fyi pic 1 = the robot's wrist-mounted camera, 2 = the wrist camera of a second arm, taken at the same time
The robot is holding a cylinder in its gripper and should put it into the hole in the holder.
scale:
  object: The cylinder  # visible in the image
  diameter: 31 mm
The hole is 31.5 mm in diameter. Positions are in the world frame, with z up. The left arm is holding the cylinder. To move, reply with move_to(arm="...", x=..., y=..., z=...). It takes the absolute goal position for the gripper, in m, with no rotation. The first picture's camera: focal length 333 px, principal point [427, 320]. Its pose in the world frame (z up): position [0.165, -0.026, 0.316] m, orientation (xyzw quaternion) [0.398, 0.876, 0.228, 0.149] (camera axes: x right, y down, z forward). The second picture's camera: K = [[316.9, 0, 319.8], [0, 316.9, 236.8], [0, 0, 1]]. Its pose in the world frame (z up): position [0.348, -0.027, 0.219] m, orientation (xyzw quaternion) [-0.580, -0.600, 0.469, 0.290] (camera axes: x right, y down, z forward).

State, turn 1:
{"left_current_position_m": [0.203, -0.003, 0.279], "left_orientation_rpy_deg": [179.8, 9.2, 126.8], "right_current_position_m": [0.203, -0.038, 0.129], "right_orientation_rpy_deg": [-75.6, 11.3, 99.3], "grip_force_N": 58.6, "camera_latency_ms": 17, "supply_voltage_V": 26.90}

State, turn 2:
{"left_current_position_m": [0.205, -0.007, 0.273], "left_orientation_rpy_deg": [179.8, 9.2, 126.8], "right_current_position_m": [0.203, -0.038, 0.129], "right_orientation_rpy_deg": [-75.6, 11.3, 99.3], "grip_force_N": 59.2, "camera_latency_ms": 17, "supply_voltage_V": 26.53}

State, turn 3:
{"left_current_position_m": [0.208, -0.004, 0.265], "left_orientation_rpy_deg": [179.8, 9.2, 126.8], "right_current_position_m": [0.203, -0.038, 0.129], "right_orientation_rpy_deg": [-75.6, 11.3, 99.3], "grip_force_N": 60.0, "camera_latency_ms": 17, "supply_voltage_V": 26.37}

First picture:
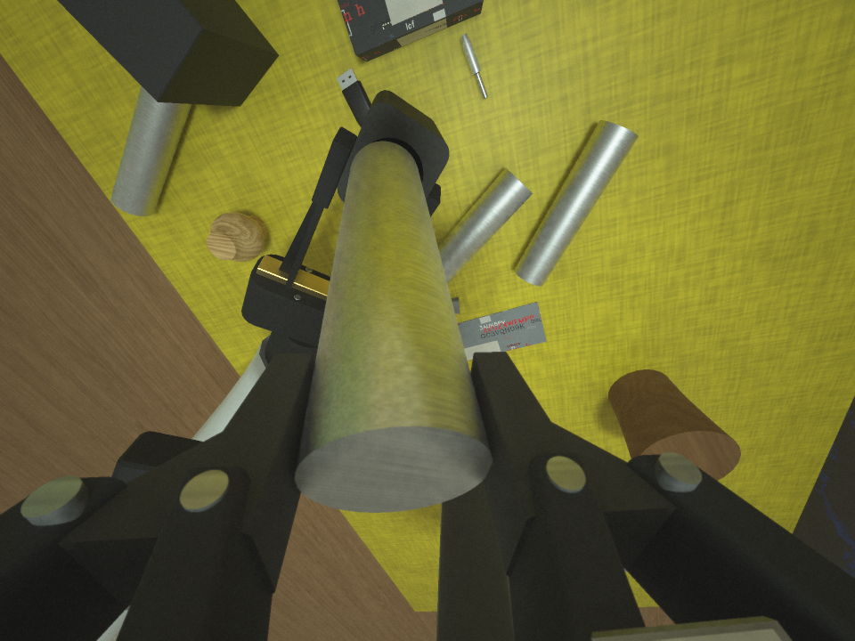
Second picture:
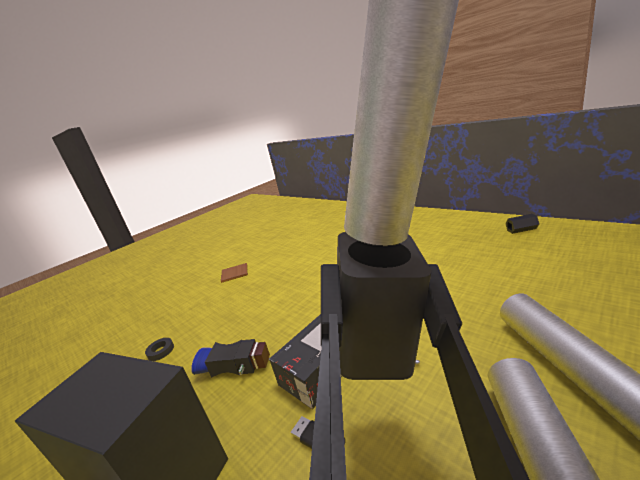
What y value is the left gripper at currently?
-0.004
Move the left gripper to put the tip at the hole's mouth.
move_to(arm="left", x=0.207, y=-0.004, z=0.252)
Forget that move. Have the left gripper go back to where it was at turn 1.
move_to(arm="left", x=0.203, y=-0.003, z=0.279)
